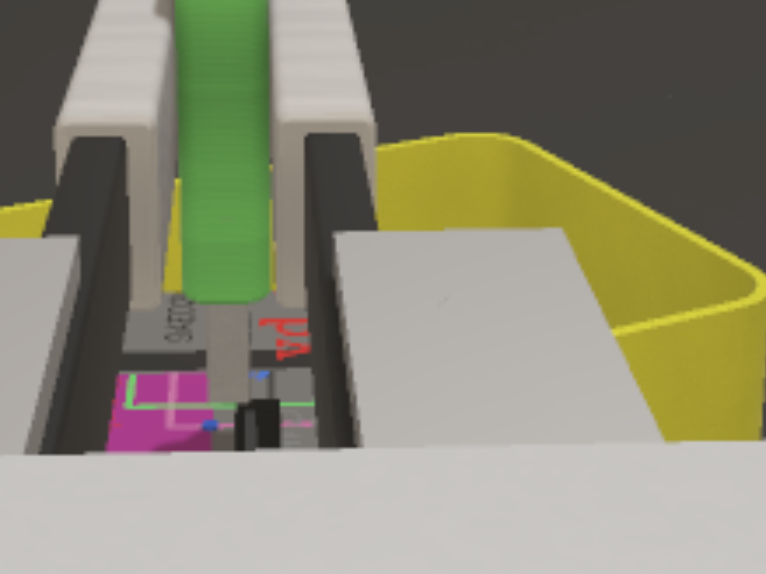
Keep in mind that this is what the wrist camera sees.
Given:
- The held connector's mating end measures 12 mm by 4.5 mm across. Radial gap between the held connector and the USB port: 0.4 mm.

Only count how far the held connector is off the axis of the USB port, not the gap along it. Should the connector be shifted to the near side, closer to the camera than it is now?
No

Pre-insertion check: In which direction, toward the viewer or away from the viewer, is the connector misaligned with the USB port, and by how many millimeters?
Toward the viewer, 4.4 mm

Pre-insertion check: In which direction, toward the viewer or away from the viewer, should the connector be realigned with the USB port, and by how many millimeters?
Away from the viewer, 4.4 mm

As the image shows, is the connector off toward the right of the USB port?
No

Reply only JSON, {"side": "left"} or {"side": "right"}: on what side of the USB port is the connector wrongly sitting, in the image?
{"side": "left"}
